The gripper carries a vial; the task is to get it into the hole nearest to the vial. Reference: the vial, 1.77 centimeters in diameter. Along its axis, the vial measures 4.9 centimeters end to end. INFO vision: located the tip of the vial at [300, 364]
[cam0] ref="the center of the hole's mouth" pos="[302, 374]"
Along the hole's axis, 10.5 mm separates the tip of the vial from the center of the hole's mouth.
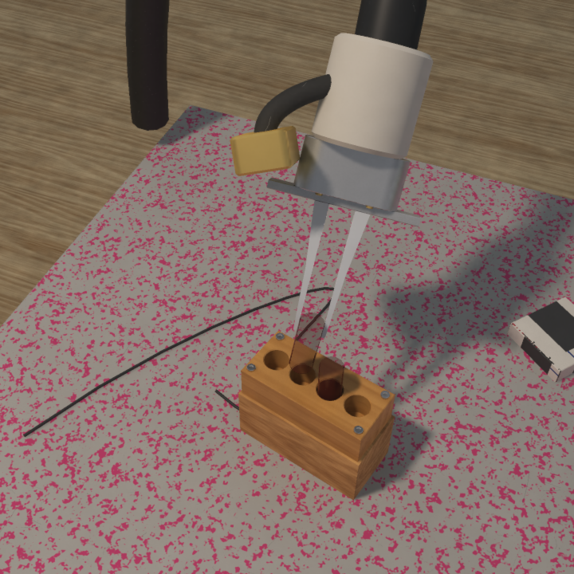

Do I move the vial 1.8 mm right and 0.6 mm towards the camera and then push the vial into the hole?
Not yet. Swing the vial's top 8° left, pivoting on its lower end. Then make that move, and guide it straight in.
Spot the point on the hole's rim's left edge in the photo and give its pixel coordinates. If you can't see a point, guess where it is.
[289, 373]
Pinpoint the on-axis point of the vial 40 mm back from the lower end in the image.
[309, 330]
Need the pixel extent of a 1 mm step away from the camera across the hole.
1.1
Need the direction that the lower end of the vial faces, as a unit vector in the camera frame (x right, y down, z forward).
[-0.14, 0.66, 0.74]
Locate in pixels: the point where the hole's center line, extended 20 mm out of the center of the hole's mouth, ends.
[303, 357]
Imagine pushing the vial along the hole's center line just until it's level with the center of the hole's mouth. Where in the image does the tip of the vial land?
[300, 373]
